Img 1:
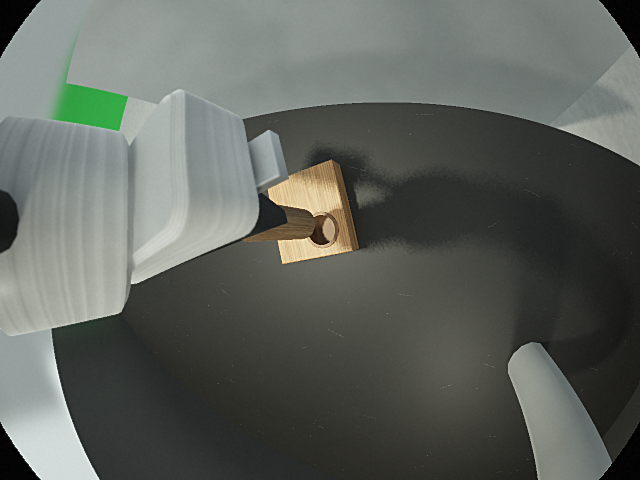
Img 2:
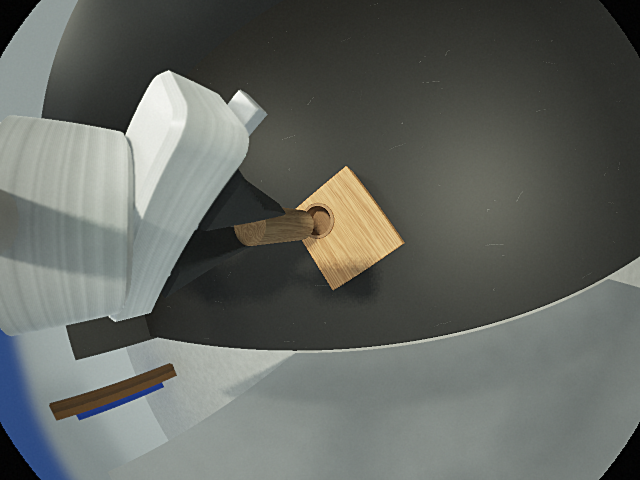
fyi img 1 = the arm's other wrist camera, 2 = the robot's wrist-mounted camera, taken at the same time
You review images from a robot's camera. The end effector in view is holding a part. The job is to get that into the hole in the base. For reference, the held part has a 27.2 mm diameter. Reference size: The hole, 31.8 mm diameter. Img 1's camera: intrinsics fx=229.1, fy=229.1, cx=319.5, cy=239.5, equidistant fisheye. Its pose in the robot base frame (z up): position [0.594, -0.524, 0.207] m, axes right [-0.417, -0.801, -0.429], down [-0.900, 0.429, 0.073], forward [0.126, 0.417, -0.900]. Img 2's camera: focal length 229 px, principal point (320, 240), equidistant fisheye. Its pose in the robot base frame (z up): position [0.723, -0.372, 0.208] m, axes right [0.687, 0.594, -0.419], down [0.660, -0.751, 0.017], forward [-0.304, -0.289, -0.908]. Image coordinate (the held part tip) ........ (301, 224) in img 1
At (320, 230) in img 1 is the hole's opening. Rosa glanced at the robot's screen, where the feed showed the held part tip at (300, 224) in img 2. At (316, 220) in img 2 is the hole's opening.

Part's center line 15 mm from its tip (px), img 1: (292, 223)
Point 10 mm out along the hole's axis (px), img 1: (316, 230)
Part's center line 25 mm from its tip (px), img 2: (285, 224)
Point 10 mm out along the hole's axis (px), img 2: (312, 220)
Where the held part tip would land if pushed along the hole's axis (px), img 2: (319, 226)
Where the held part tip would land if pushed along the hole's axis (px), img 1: (320, 223)
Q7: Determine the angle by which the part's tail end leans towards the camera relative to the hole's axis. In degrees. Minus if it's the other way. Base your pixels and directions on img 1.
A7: -1
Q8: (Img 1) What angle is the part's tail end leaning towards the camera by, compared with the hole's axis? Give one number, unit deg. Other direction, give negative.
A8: -1
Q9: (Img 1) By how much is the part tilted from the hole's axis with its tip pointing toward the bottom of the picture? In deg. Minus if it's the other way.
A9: 3
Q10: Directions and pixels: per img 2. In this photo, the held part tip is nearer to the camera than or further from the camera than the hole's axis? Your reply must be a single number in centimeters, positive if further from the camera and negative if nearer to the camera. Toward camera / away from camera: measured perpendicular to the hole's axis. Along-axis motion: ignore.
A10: -0.34
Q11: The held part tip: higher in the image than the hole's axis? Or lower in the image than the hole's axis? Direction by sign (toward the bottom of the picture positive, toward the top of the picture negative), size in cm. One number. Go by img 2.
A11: 0.59
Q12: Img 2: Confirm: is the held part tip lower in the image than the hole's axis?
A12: Yes
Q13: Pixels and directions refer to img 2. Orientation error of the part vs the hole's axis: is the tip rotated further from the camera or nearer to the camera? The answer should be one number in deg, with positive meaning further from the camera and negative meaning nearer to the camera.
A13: 2
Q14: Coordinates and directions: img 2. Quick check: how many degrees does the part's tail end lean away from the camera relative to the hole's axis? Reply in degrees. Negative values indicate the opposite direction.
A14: -2
